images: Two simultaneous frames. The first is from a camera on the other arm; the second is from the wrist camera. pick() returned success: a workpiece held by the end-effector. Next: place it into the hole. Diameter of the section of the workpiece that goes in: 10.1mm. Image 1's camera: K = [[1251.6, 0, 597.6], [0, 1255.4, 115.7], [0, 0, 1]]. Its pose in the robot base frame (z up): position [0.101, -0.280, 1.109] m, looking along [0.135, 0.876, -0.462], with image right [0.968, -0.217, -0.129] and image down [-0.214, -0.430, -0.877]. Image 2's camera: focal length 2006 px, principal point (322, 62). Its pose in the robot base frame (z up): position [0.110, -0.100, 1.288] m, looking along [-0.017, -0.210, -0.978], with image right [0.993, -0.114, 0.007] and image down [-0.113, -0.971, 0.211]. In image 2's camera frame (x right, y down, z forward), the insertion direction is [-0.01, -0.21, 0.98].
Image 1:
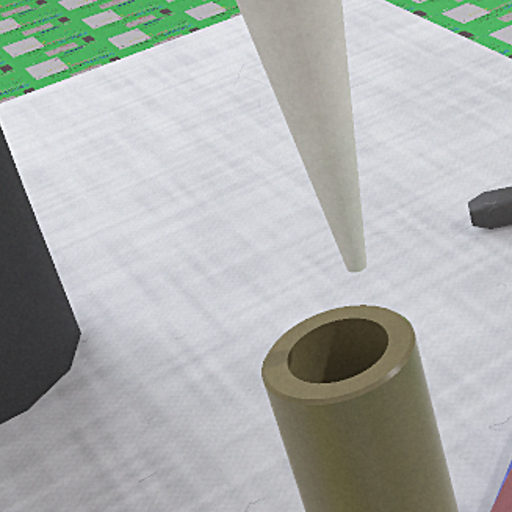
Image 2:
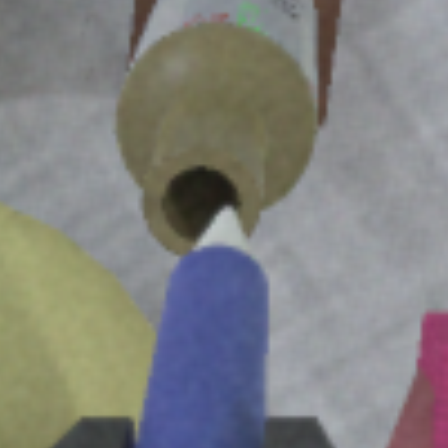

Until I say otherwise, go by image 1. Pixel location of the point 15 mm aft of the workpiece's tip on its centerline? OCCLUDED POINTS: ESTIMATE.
(324, 134)

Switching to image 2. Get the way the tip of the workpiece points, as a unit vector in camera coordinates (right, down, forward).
[-0.02, -0.18, 0.98]

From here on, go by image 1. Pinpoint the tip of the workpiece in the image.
(357, 267)

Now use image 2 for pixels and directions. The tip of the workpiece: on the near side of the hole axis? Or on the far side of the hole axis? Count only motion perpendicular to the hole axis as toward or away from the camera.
near side

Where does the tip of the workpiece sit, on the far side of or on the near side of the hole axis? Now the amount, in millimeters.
1.7 mm to the near side

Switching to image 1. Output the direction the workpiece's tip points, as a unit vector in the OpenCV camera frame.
[0.12, 0.89, 0.44]

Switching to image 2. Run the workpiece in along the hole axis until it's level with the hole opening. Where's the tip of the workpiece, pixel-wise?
(230, 196)

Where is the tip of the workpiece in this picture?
(227, 215)

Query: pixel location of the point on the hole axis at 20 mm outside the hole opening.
(192, 250)

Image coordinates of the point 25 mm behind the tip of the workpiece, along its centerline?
(220, 271)

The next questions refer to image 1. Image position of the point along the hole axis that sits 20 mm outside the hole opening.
(290, 182)

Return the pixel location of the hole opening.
(338, 349)

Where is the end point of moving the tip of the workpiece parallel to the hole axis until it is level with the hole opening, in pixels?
(375, 337)

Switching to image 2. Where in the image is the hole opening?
(201, 204)

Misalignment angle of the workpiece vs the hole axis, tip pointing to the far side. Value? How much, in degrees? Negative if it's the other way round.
2

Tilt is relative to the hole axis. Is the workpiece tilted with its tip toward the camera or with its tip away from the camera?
It's tilted 2° with its tip away from the camera.
